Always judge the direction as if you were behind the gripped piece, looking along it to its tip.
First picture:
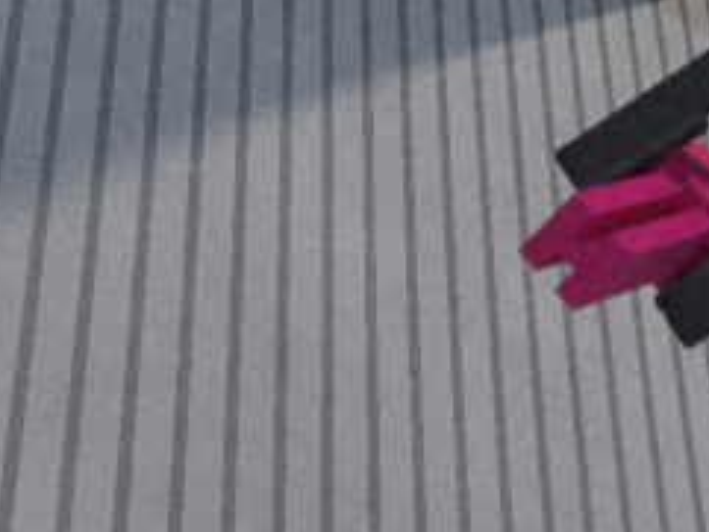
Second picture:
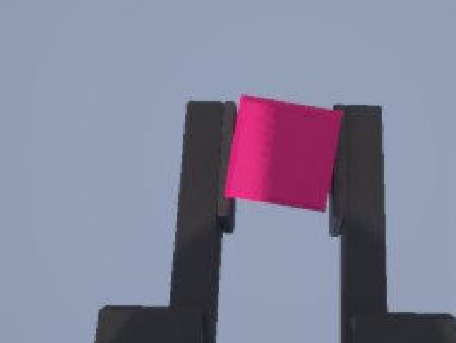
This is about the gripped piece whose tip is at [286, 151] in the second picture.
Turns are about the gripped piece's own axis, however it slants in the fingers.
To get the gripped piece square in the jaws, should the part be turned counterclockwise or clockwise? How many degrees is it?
8° counterclockwise
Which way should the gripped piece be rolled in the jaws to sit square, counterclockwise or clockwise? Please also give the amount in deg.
8° counterclockwise
